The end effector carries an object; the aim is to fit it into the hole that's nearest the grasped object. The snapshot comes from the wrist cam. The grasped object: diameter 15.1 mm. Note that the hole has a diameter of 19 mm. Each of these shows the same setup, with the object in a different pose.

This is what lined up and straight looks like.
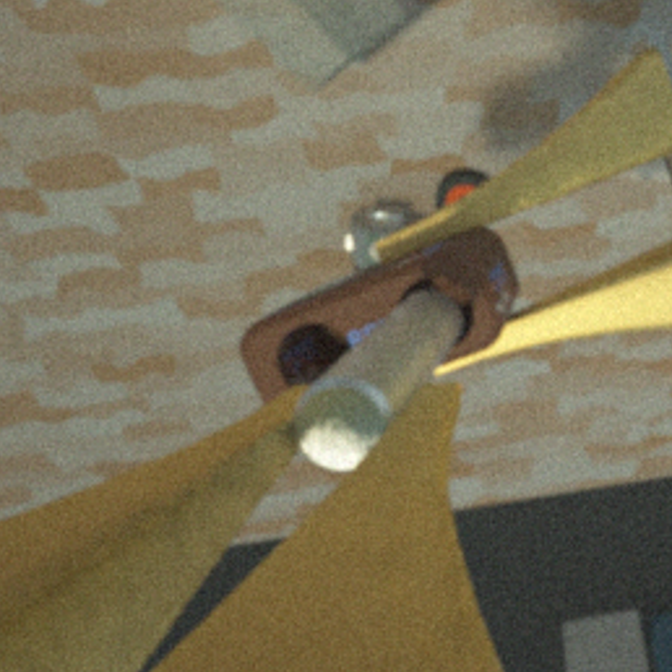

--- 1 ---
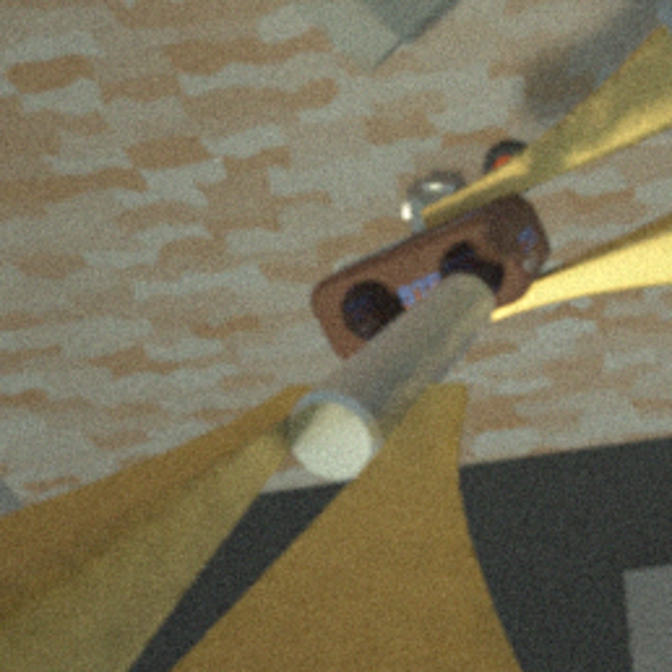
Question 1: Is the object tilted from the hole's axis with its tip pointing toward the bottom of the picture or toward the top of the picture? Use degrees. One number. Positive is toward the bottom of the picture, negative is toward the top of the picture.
-3
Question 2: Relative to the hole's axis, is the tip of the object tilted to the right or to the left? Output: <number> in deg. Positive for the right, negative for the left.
5
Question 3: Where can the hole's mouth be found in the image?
(471, 271)
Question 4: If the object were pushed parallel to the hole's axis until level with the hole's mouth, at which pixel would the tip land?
(492, 271)

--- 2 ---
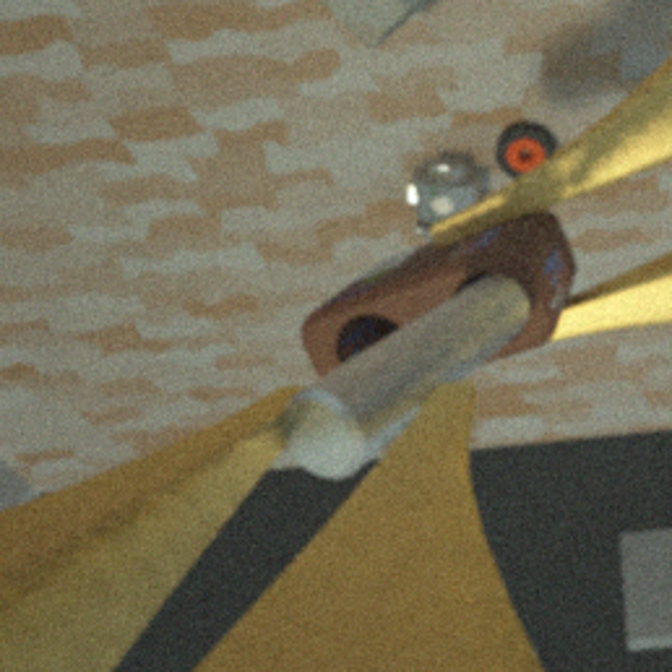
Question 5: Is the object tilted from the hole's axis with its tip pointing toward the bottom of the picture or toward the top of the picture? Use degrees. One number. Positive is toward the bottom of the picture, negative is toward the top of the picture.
0
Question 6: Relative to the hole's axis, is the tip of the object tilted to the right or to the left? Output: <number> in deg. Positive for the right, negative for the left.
16
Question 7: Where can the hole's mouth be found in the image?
(489, 309)
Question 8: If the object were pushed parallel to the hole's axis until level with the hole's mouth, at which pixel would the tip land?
(504, 300)
